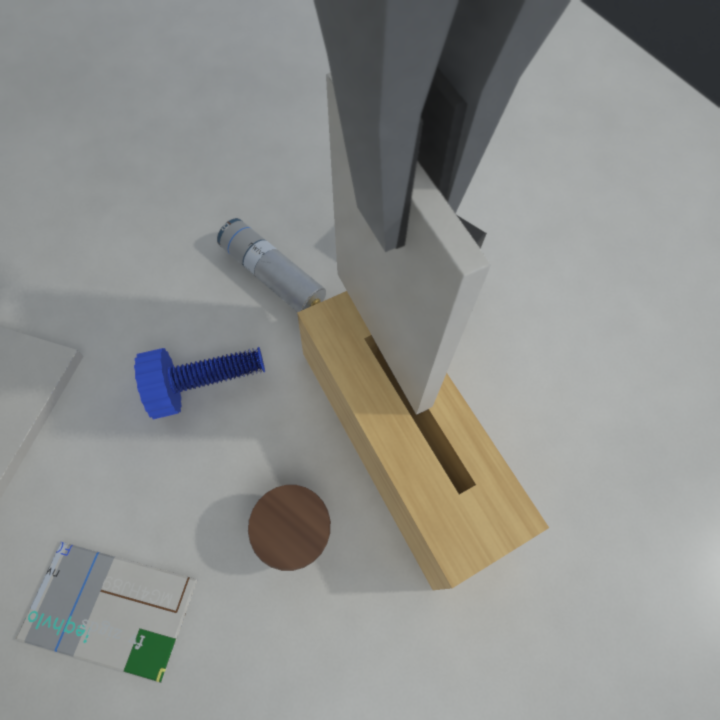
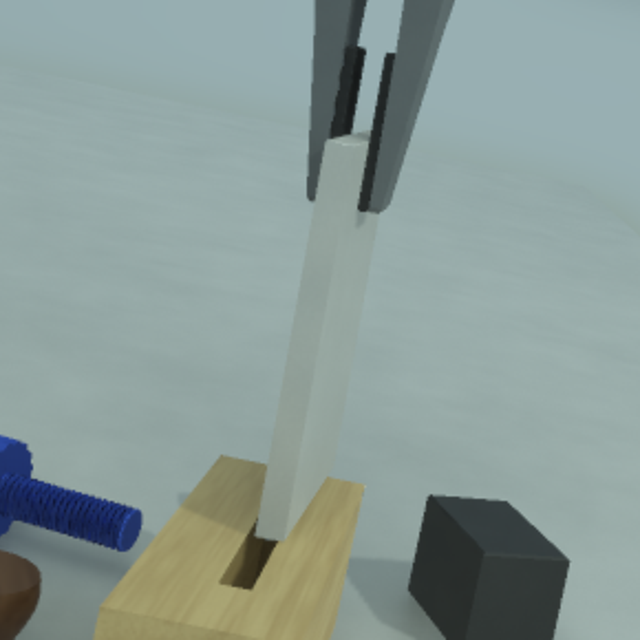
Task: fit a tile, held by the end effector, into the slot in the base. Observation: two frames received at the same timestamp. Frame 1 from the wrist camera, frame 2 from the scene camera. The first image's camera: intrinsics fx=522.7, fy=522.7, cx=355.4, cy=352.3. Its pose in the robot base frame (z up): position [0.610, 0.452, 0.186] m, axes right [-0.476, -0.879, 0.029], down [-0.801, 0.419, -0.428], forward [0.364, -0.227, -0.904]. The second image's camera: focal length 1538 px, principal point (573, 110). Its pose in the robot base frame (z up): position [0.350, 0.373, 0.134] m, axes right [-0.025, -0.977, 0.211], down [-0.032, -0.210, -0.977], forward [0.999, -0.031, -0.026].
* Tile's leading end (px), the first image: (382, 336)
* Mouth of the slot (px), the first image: (416, 407)
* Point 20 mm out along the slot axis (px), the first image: (426, 383)
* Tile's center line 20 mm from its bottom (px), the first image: (385, 306)
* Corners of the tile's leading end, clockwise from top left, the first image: (337, 274), (352, 268), (432, 407), (416, 414)
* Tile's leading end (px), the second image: (297, 499)
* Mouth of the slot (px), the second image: (263, 536)
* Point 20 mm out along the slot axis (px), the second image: (284, 436)
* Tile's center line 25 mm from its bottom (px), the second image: (318, 383)
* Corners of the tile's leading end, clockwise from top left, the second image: (309, 463), (333, 467), (283, 542), (254, 537)
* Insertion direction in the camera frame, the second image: [-0.21, 0.98, 0.03]
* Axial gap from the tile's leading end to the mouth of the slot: 0 mm
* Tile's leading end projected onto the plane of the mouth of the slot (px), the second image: (297, 500)
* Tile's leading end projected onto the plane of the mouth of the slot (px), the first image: (382, 337)
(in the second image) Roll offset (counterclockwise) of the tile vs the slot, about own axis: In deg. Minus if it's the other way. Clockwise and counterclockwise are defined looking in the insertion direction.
-2
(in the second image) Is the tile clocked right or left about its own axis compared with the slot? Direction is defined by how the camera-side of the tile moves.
Left
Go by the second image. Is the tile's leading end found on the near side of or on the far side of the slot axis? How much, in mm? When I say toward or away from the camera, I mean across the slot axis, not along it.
26 mm to the far side
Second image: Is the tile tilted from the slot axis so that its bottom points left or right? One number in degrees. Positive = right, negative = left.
+2
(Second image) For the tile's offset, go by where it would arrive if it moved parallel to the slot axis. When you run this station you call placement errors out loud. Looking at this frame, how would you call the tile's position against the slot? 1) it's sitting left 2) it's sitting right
2
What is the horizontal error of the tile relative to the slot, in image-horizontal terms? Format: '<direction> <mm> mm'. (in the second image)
right 5 mm
